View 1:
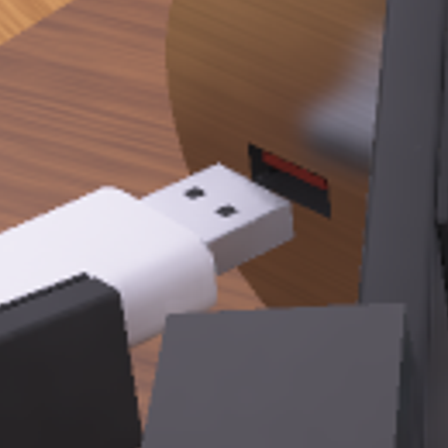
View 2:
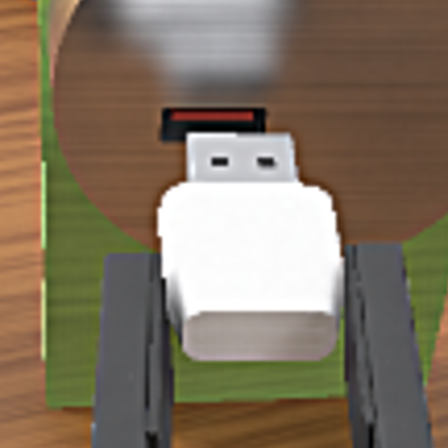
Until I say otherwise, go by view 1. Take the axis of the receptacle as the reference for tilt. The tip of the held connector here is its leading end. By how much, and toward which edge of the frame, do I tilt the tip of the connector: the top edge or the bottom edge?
3° toward the top edge
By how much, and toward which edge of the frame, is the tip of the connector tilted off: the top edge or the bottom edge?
3° toward the bottom edge
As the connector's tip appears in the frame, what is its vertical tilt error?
Tip tilted down
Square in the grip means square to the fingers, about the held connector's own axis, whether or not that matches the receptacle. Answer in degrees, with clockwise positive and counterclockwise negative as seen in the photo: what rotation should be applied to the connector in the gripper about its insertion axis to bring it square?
-6°
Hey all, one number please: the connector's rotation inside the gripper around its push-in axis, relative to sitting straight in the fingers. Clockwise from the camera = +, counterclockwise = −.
6°
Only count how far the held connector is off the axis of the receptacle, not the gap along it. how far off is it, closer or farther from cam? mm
closer, 3 mm
